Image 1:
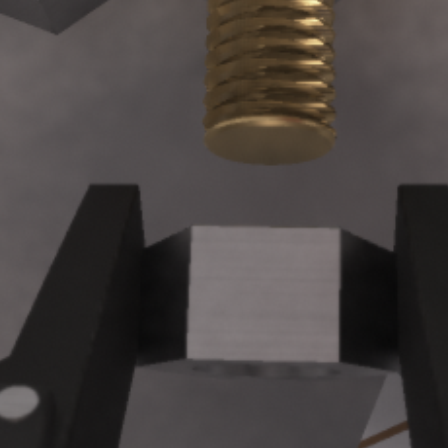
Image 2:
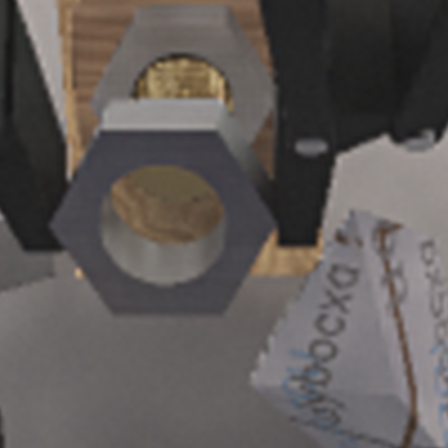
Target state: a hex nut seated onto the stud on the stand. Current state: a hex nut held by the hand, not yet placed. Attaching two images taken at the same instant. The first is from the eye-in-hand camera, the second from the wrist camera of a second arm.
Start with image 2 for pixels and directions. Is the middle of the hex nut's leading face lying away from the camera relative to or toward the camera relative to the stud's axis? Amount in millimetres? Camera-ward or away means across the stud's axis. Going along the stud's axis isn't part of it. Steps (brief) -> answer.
Image 2: leading end at (170, 189), stud at (174, 153)
Image 1: leading end at (269, 251), stud at (269, 146)
Let g be the gap along the axis, d the offset away from image 2's camera, and s the offset to the right in image 2
s ≈ 0.4 mm
In image 2 it looks 6.1 mm out along the axis: 0.32 g + 0.95 d = 6.1
In image 1 it looks 14.9 mm out along the axis: 0.95 g + 0.31 d + 0.05 s = 14.9
Solving: g = 15.2 mm, d = 1.3 mm
Answer: away, 1.3 mm

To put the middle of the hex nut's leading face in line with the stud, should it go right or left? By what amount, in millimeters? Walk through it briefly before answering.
Leading end at (170, 189), stud at (174, 153)
Gap along the axis ≈ 15.3 mm
Pushed straight on, it lands at (175, 160)
Its miss has a component of 2.1 px right
Scale that way ≈ 5.53 px/mm
Offset = 2.1 / 5.53 = 0.4 mm
Answer: left, 0.4 mm

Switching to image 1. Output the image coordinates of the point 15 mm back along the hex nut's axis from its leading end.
(267, 357)

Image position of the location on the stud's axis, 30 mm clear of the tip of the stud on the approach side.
(267, 354)

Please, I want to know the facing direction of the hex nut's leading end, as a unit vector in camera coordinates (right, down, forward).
[0.02, -0.95, 0.30]

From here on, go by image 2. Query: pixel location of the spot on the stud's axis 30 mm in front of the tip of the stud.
(164, 213)

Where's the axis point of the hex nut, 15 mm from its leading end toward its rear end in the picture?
(164, 221)

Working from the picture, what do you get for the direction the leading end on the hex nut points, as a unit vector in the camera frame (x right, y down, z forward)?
[-0.01, -0.46, 0.89]

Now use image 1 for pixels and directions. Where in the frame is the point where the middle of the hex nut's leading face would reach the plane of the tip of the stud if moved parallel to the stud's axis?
(270, 149)

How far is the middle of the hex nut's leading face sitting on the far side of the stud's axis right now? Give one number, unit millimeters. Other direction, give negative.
+1.3

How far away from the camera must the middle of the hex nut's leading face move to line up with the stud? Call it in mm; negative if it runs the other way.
-1.3
